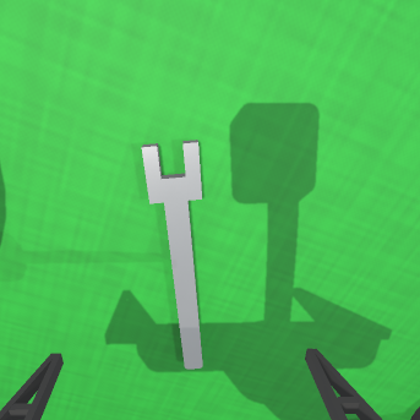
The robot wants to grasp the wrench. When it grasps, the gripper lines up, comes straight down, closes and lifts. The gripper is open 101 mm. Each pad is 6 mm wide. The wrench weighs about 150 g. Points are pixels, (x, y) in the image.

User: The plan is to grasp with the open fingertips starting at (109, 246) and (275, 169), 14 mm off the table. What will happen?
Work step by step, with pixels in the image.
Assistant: Way in: clear.
Between the pads: nothing. They close 6 mm short of it.
Answer: The fingers miss it, and close on air.
